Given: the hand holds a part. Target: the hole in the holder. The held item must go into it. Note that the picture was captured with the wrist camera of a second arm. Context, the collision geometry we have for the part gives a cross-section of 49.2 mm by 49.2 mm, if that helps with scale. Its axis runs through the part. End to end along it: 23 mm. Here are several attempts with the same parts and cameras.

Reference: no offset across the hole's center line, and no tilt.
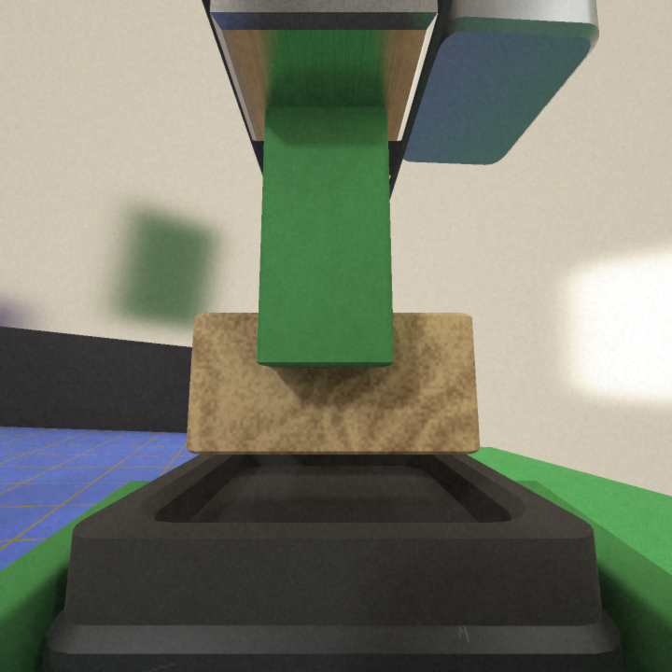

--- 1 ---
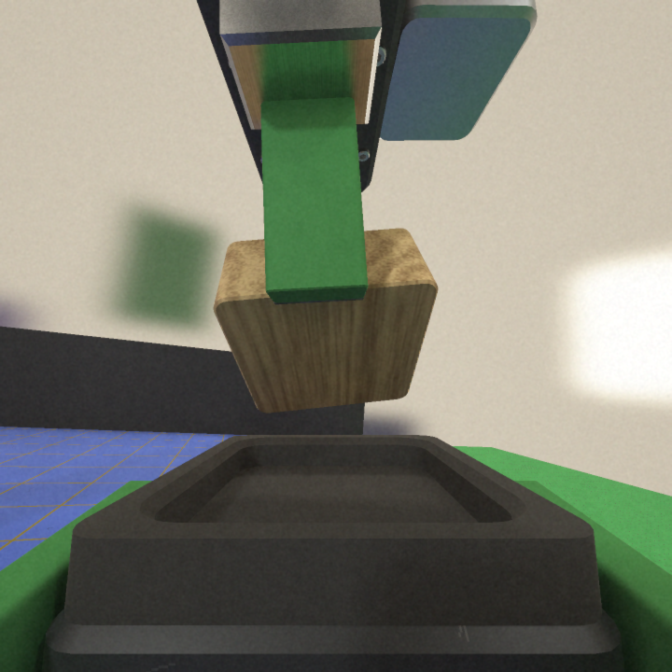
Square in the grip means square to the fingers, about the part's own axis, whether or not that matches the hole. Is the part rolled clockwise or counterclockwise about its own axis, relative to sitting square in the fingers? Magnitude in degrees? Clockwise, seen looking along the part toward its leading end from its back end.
counterclockwise, 2°
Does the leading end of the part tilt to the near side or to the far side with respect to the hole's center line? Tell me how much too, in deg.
near side, 34°
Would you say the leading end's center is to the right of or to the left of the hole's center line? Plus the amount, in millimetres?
left, 0.4 mm
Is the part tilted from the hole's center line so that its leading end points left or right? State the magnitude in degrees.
right, 6°
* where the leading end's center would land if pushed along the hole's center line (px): [331, 454]
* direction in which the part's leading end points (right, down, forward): [0.10, 0.74, -0.66]

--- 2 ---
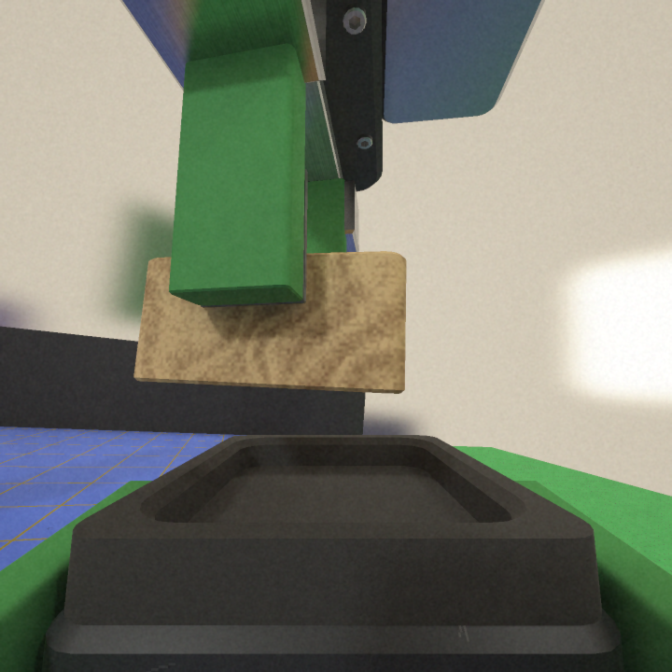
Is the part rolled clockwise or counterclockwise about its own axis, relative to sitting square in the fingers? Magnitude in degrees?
0°
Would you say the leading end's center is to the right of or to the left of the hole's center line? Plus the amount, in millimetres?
left, 9.1 mm
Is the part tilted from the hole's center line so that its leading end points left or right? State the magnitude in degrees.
left, 2°
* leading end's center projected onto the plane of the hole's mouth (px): [294, 461]
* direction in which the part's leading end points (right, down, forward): [-0.04, 0.99, -0.13]

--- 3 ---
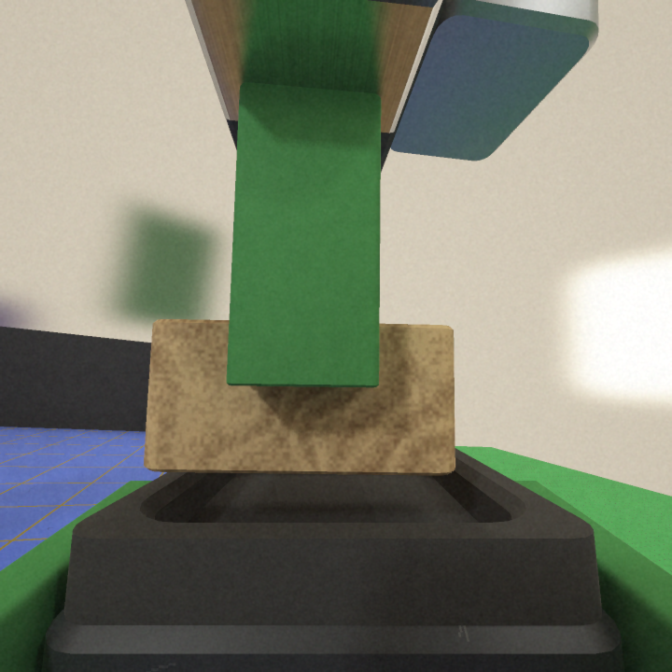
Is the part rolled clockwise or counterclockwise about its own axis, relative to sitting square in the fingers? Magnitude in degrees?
clockwise, 4°
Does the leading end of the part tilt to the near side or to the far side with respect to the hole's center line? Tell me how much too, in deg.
far side, 3°
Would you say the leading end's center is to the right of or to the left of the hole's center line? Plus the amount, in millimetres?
left, 5.5 mm
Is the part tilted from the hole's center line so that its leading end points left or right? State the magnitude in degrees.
left, 1°
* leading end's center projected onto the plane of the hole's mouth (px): [309, 464]
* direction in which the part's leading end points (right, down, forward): [-0.02, 1.00, -0.08]

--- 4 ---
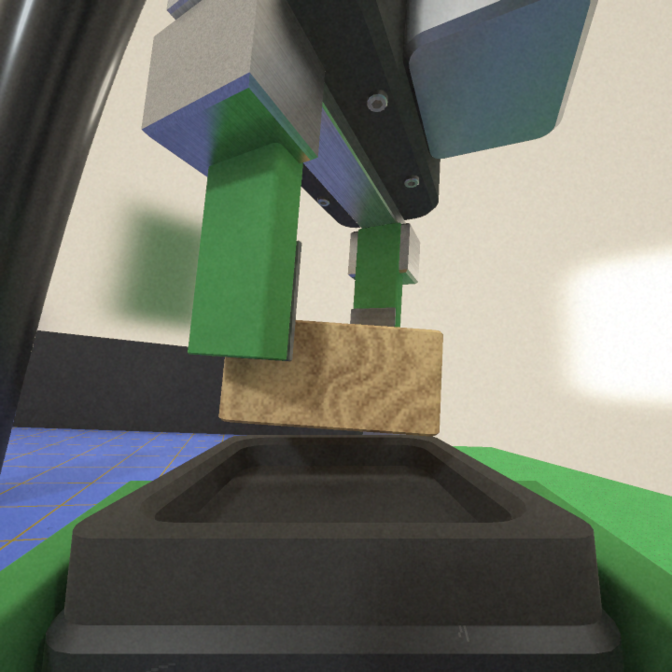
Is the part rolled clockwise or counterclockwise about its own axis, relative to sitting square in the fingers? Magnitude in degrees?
counterclockwise, 29°
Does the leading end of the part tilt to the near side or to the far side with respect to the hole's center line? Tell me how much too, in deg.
far side, 2°
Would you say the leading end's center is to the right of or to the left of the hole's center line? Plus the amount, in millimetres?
left, 1.0 mm
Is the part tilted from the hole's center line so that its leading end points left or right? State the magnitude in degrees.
left, 4°
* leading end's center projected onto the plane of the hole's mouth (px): [329, 446]
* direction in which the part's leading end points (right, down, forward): [-0.07, 0.99, -0.09]

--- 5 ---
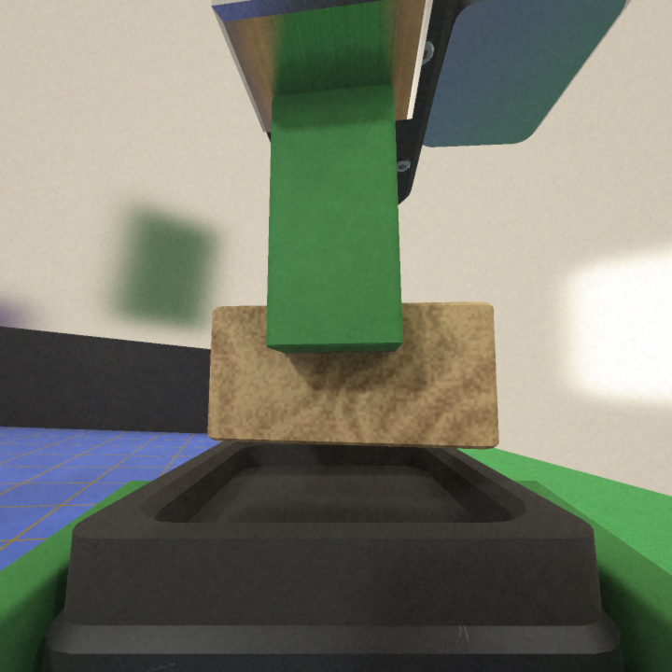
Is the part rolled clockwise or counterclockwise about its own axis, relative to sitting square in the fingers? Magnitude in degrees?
0°
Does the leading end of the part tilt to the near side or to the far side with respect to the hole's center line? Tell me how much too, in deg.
far side, 3°
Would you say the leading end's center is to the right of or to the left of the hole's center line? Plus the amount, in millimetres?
right, 4.5 mm
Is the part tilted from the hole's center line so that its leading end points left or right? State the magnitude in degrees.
0°
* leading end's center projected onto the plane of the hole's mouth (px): [352, 461]
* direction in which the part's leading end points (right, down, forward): [0.00, 1.00, -0.09]

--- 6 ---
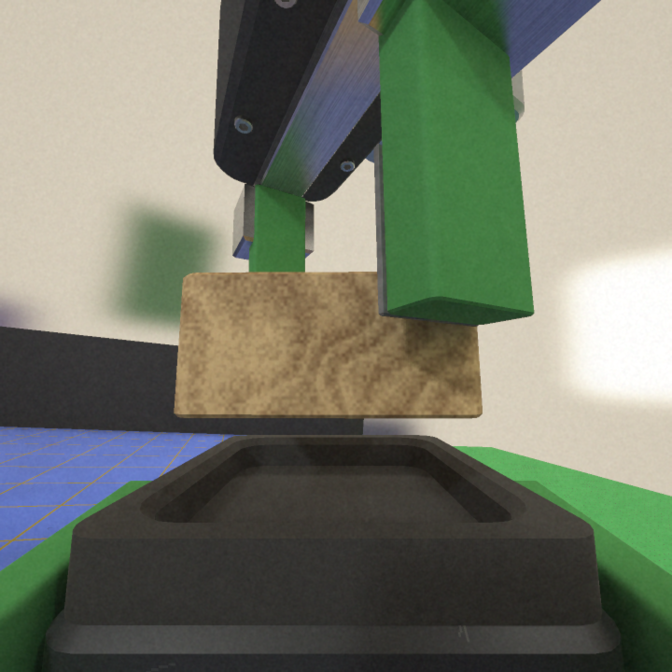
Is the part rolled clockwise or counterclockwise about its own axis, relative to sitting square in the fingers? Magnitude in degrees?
clockwise, 30°
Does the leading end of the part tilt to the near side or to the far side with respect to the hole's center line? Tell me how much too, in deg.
0°
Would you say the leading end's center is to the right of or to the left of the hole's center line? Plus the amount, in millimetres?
left, 0.6 mm
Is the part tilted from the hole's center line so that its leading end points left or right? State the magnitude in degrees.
0°
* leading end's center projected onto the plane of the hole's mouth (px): [330, 465]
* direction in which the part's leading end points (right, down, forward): [0.00, 0.99, -0.13]

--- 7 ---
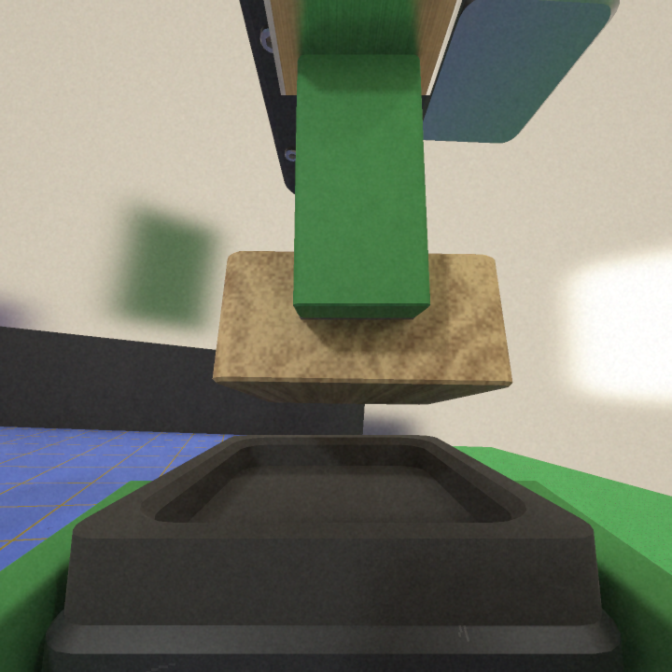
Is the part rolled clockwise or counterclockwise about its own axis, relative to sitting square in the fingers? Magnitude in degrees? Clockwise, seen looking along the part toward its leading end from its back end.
0°
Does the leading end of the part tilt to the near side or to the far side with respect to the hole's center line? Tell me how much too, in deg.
near side, 8°
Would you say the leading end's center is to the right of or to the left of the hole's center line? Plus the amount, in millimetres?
right, 4.8 mm
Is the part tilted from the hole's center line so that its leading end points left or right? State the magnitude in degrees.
left, 1°
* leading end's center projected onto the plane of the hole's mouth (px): [354, 465]
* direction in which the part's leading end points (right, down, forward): [-0.02, 0.96, -0.27]
